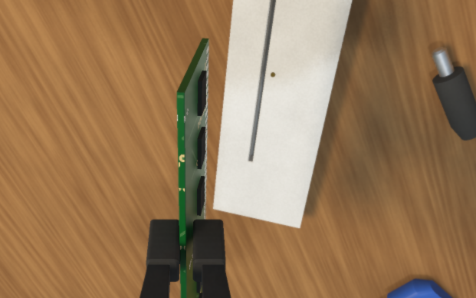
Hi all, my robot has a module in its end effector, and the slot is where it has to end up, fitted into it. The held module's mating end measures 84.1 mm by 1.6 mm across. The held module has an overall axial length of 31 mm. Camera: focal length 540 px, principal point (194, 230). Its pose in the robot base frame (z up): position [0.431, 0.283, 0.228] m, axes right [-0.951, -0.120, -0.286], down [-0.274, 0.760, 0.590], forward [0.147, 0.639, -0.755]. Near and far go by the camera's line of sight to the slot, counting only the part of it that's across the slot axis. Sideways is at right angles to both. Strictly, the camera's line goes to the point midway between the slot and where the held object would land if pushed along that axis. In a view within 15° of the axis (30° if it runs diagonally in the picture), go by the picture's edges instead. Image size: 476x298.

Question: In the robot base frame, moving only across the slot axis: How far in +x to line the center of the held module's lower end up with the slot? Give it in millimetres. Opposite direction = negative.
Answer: -0.1
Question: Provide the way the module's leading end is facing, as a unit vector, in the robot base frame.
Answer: [0.12, 0.01, -0.99]
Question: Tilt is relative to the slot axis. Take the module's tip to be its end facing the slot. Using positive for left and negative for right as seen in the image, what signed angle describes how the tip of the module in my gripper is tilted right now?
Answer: 6°
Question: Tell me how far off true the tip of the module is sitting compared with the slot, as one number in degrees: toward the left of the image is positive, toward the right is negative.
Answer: 6°
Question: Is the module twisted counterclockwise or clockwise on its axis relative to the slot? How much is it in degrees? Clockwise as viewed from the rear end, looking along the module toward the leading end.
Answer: counterclockwise, 3 degrees
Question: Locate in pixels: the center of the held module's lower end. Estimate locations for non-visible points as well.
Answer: (203, 187)
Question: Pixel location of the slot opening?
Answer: (262, 72)
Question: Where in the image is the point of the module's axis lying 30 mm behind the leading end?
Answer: (184, 255)
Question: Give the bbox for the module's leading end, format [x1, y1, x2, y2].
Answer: [199, 46, 208, 289]
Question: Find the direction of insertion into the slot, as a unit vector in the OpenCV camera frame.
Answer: [0.29, -0.59, 0.76]
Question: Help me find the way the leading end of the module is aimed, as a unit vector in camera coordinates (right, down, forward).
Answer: [0.17, -0.61, 0.78]
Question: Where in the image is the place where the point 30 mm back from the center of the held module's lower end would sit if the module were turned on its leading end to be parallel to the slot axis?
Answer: (169, 252)
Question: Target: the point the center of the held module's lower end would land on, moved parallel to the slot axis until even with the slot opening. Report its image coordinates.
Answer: (262, 72)
